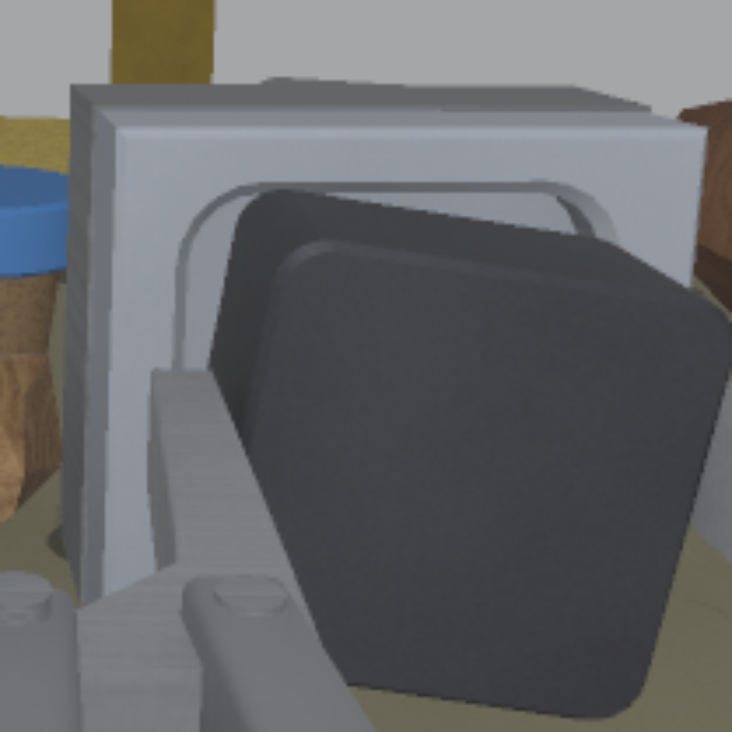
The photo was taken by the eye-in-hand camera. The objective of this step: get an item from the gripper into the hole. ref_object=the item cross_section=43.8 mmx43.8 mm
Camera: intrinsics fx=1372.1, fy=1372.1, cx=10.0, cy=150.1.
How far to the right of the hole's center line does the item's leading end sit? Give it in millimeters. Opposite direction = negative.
-4.7
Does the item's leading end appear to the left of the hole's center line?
yes
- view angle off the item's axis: 26 deg
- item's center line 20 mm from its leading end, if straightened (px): (475, 475)
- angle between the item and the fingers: 0 deg
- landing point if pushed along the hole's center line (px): (357, 361)
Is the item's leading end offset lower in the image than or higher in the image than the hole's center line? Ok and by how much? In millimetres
higher, 5.4 mm
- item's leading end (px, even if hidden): (399, 401)
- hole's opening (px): (392, 402)
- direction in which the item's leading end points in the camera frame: [0.00, -0.19, 0.98]
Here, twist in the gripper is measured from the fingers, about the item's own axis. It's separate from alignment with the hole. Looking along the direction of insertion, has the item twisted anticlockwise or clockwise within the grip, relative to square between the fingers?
clockwise
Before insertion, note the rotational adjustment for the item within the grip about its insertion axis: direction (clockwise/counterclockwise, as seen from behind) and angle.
Counterclockwise, 8°
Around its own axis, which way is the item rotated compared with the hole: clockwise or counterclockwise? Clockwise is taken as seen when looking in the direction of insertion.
clockwise
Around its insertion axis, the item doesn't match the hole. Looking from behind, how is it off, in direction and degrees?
Clockwise by 8°
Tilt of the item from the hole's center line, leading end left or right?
right
